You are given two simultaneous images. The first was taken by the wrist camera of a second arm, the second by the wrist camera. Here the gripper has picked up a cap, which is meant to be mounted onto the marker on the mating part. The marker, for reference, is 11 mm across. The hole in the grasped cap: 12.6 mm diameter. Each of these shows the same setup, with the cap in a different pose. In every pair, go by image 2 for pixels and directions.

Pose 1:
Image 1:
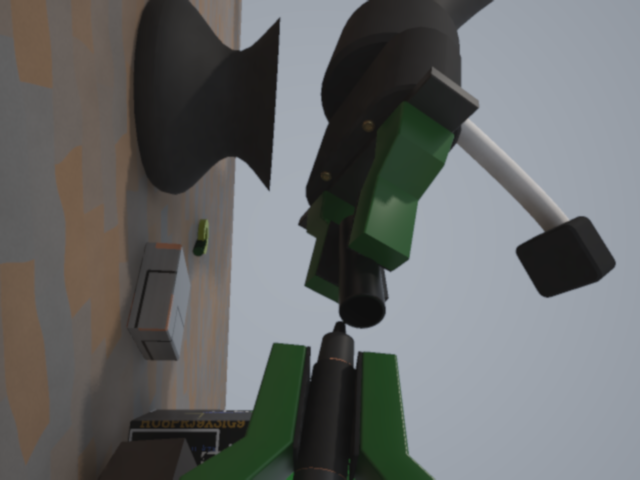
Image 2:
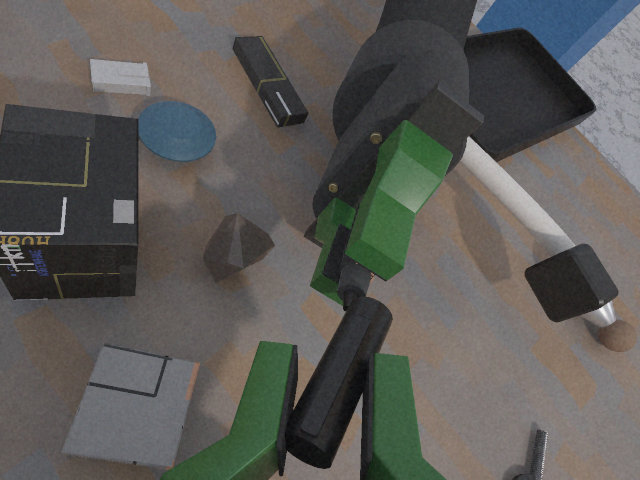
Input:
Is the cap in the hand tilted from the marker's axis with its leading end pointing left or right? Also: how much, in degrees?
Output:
Right, 11°
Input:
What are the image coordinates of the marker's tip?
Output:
(347, 309)
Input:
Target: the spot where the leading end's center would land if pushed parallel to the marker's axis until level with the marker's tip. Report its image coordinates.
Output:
(372, 308)

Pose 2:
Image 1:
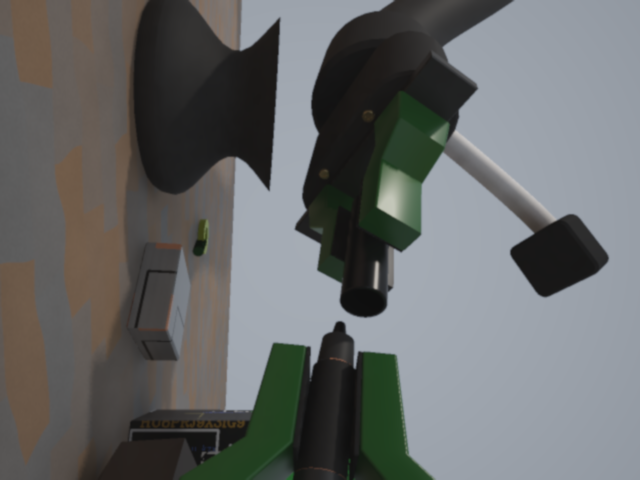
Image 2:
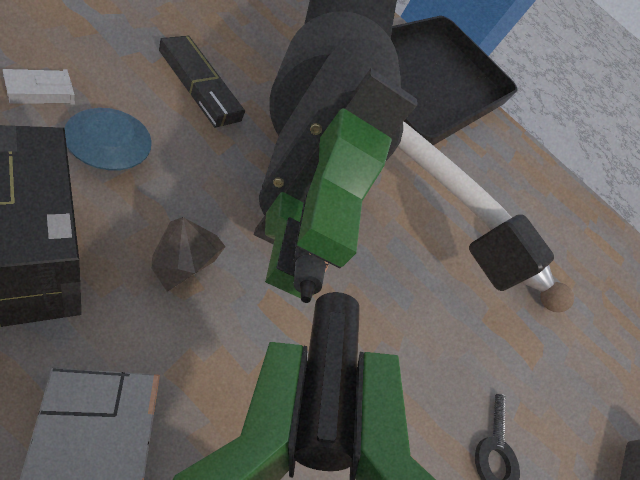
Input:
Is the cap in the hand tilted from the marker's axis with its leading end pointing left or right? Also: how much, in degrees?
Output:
Right, 1°
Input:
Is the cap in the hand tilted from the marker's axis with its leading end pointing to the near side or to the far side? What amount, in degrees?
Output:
0°
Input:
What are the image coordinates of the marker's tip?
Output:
(305, 299)
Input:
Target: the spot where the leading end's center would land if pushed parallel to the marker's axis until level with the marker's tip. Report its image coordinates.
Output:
(337, 300)

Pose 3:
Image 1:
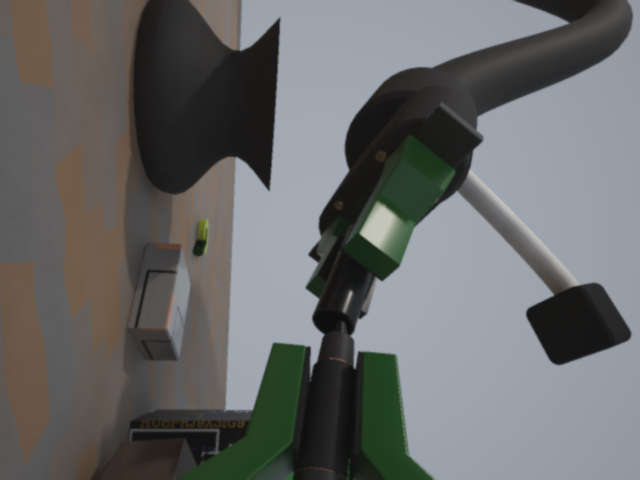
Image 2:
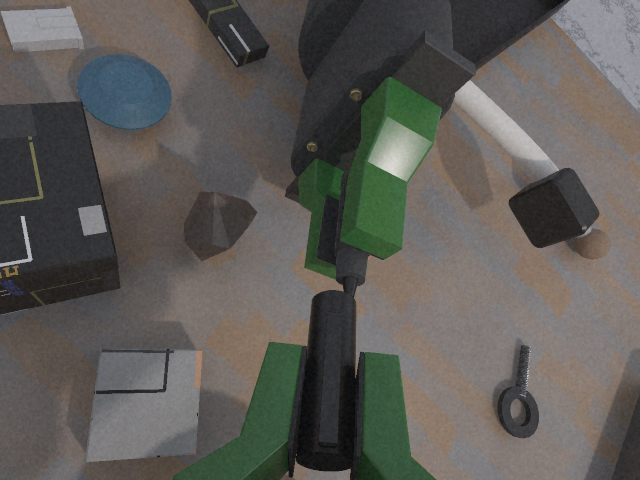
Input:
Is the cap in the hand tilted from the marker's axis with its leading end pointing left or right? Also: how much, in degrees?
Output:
Left, 2°
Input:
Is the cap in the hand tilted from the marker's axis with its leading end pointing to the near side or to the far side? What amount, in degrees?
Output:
Far side, 9°
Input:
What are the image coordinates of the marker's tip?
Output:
(349, 296)
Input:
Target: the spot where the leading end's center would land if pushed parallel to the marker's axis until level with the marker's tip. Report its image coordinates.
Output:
(334, 295)

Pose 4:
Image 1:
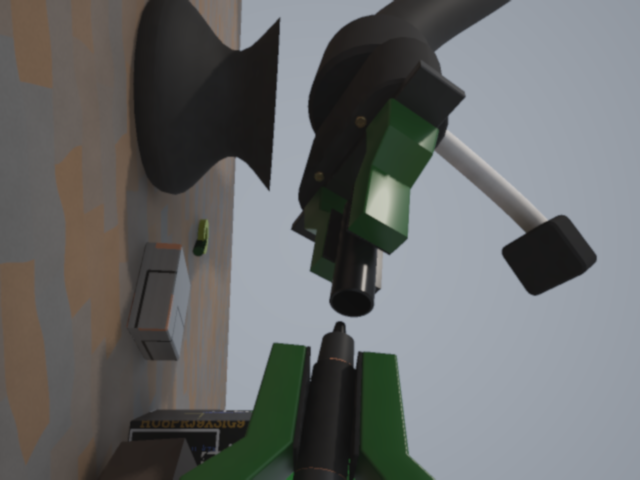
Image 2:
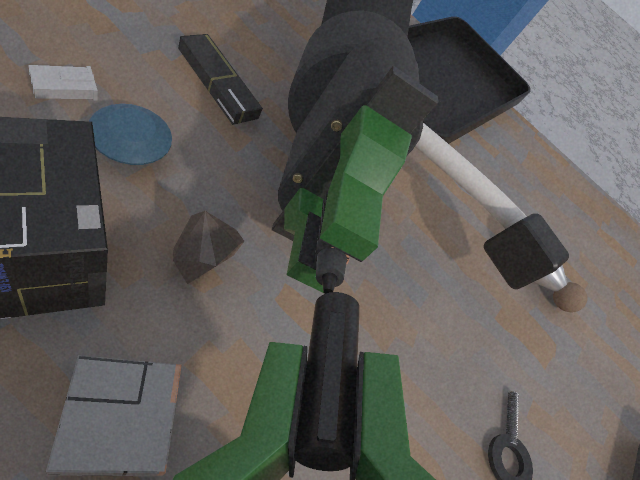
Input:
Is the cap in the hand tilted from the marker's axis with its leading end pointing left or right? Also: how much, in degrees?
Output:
0°
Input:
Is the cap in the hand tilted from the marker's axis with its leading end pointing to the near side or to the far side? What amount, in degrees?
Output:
0°
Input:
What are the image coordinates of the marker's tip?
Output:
(328, 291)
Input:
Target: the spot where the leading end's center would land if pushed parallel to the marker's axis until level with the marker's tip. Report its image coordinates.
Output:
(338, 290)

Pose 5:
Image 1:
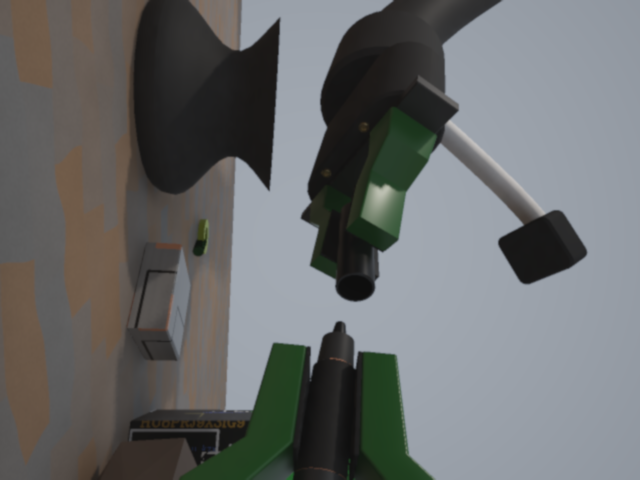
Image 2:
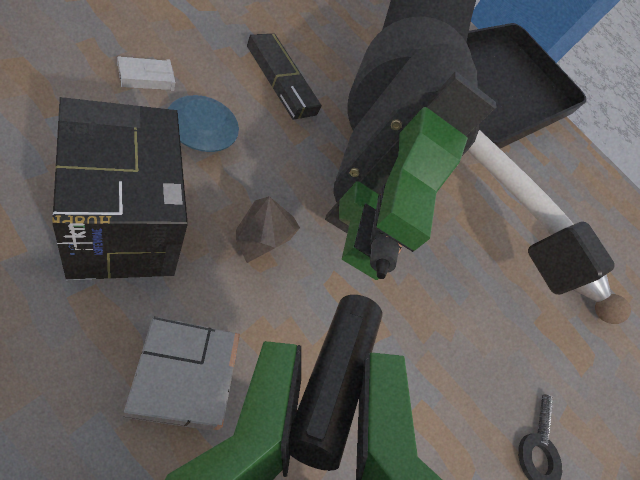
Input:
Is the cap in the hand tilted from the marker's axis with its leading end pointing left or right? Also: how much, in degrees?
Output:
Right, 7°
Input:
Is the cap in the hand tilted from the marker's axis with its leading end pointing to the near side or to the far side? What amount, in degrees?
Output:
0°
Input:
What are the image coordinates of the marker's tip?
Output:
(381, 276)
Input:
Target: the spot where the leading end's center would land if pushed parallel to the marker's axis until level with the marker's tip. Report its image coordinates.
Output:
(369, 260)

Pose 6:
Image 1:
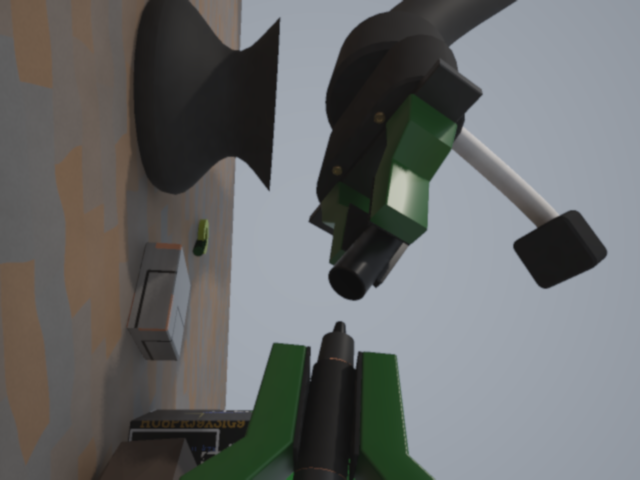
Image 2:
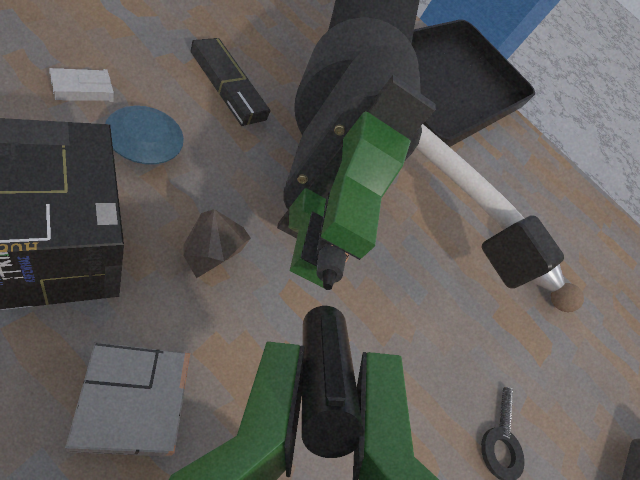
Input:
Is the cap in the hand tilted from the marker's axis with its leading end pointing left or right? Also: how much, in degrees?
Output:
Left, 7°
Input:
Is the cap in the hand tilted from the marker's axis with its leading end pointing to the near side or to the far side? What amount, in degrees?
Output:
Far side, 22°
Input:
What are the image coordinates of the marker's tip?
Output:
(327, 287)
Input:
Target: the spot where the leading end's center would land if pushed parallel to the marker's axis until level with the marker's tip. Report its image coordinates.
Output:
(329, 287)
